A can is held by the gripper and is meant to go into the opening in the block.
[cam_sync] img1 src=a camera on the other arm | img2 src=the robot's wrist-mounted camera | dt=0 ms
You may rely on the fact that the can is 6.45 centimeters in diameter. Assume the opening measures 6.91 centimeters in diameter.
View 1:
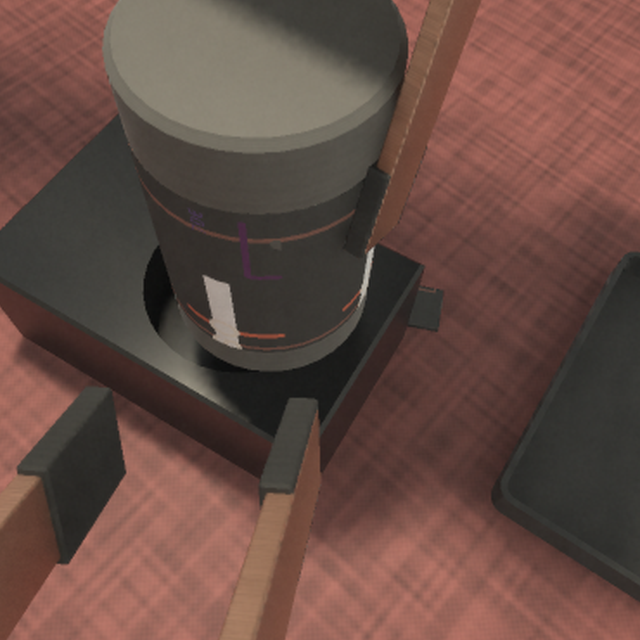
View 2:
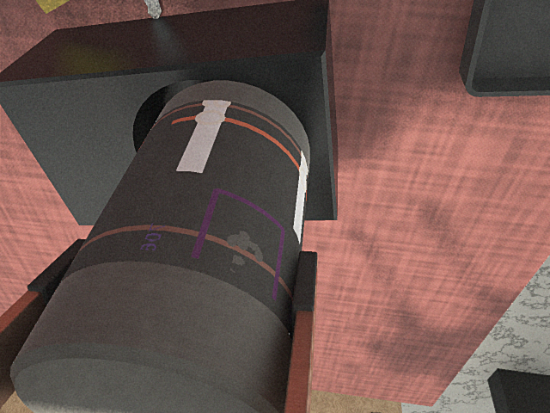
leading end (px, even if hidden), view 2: (233,149)

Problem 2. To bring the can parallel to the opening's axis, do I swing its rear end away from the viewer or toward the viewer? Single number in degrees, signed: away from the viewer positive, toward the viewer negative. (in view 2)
0
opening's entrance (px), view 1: (243,281)
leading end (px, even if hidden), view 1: (272,287)
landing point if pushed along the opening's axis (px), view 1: (272,289)
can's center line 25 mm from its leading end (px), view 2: (220,188)
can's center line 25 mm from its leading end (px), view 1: (270,247)

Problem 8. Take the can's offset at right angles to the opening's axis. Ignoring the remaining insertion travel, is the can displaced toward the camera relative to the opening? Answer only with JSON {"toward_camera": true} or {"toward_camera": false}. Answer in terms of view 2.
{"toward_camera": true}
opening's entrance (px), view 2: (212,153)
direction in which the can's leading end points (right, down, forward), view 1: [-0.04, 0.48, 0.88]
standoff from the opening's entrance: 1.0 mm
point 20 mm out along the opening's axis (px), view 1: (239,249)
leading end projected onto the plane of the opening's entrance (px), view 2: (233,147)

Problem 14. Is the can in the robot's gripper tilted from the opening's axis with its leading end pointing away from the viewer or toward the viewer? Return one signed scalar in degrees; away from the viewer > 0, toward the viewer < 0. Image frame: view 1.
0

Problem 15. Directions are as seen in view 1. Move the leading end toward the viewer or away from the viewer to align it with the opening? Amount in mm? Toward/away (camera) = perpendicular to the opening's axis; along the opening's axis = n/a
4.2 mm away

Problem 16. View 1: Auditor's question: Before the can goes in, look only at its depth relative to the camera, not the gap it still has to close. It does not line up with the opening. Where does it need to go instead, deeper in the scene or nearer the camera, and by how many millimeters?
Deeper in the scene, 4.2 mm
